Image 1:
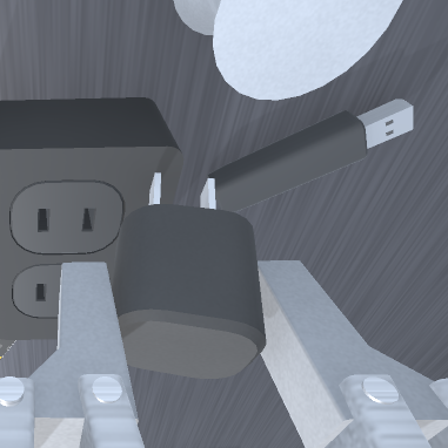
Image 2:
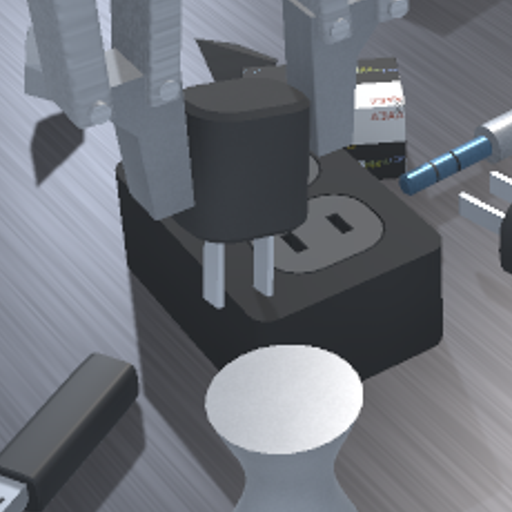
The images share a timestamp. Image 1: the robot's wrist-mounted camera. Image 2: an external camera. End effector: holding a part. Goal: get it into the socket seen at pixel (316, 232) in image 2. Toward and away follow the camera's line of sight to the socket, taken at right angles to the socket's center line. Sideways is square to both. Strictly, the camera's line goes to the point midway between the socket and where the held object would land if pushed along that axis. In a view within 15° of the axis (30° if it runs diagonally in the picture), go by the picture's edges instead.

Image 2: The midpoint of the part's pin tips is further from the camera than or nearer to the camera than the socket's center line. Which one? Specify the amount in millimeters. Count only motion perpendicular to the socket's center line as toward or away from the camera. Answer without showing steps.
nearer, 24.3 mm

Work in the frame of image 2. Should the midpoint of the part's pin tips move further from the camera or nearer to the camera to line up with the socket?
further

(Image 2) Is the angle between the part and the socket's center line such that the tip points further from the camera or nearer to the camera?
nearer

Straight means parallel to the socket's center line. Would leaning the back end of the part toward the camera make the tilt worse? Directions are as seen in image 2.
No

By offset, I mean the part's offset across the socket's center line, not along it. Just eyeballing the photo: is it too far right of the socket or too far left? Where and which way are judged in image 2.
It's too far left.

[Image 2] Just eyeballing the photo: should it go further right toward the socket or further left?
It should go further right.

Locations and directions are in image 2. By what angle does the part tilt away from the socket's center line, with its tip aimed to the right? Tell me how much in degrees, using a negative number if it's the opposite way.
-5
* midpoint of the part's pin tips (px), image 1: (181, 184)
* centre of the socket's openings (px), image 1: (66, 220)
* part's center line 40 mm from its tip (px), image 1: (180, 316)
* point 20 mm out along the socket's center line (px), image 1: (72, 267)
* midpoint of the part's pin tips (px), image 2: (238, 298)
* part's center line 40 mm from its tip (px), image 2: (241, 130)
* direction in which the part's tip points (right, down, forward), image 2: [-0.06, 0.95, 0.30]
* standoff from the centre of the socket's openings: 2.0 mm
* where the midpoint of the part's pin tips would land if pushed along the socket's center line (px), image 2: (238, 305)
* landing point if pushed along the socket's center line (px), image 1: (178, 179)
